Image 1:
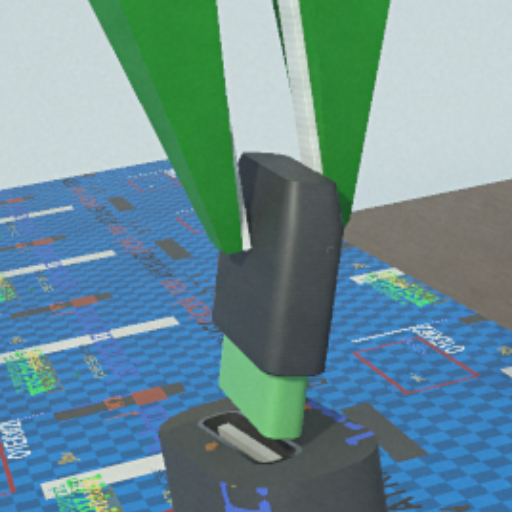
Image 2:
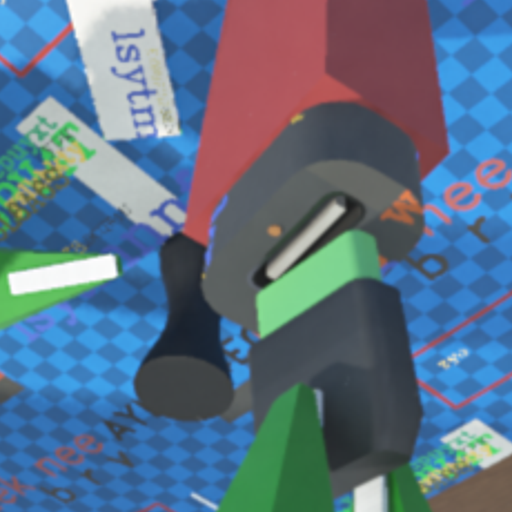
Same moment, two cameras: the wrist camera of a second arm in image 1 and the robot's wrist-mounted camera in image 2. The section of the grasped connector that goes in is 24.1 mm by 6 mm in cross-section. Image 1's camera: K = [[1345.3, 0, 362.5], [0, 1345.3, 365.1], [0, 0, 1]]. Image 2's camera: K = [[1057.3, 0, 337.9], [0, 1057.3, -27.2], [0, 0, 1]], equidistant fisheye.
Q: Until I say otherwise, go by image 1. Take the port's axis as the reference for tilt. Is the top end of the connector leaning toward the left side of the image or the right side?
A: Right side

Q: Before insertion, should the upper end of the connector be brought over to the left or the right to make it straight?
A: left

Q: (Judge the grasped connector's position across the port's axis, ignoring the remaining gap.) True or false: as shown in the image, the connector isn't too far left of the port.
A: True

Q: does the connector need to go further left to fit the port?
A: yes

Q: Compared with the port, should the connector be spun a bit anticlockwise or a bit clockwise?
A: anticlockwise
